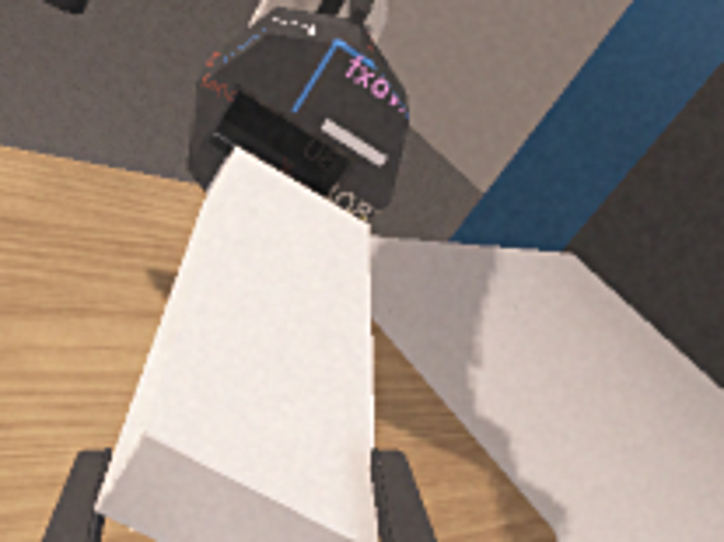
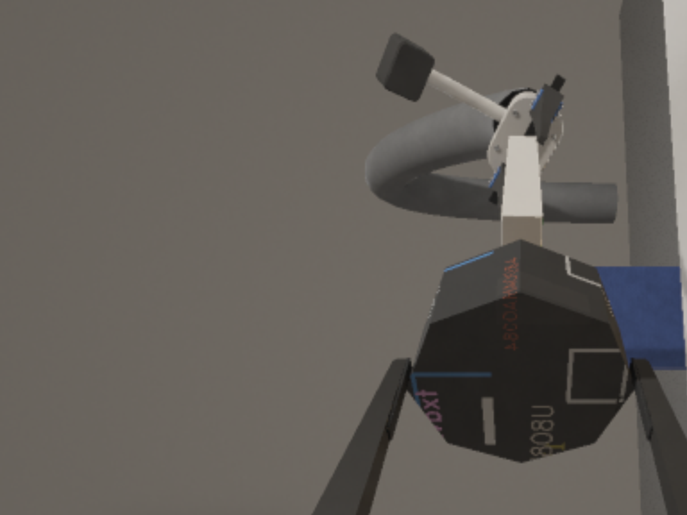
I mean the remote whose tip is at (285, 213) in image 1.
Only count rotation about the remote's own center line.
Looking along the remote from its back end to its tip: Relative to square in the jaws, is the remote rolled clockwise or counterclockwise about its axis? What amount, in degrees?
Clockwise, 30°
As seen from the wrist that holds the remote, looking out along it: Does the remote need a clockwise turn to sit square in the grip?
No
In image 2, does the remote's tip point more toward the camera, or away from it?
Toward
